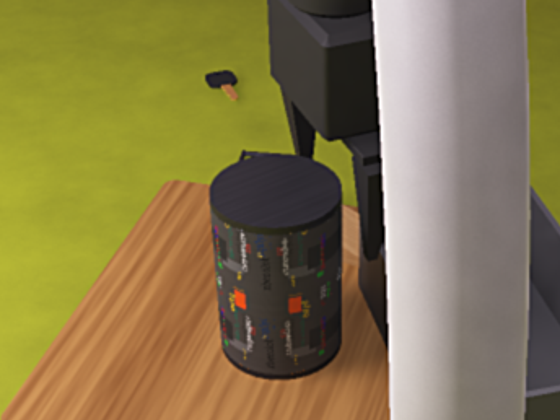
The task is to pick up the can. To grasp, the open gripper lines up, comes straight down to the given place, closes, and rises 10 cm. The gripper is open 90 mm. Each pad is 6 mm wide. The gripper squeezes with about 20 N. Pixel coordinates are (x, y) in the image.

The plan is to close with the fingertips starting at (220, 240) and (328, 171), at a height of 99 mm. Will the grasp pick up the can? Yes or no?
Yes
